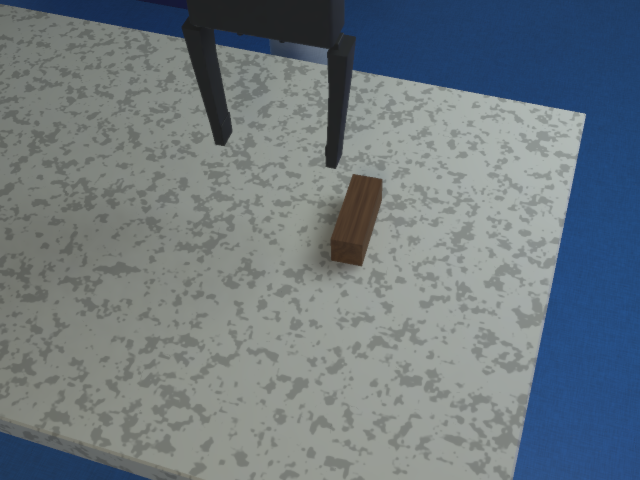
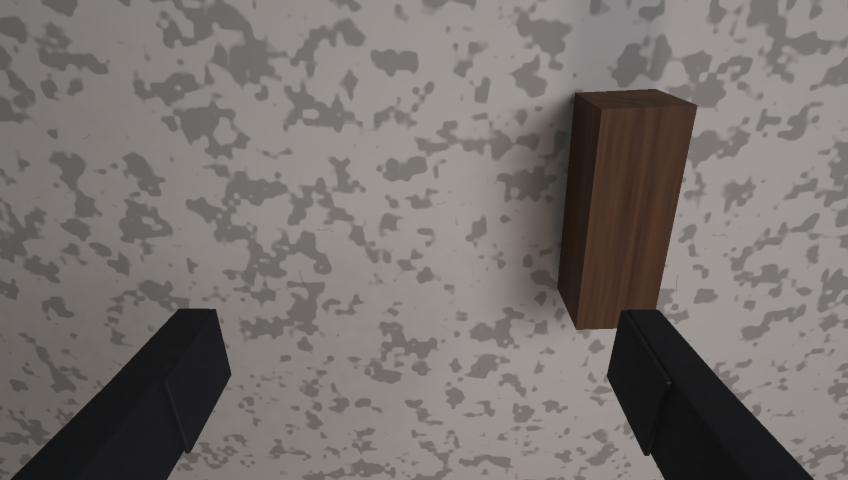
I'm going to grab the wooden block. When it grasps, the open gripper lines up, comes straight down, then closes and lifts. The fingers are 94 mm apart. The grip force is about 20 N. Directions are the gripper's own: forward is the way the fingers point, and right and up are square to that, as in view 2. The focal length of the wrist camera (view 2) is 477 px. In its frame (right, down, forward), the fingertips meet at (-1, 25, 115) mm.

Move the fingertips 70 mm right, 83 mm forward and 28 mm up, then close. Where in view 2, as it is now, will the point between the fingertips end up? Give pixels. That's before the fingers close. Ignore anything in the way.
(611, 138)

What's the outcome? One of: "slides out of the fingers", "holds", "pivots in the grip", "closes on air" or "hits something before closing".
holds

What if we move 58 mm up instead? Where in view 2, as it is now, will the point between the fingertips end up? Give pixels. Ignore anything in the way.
(414, 95)

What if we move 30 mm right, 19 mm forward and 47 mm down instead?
(514, 423)
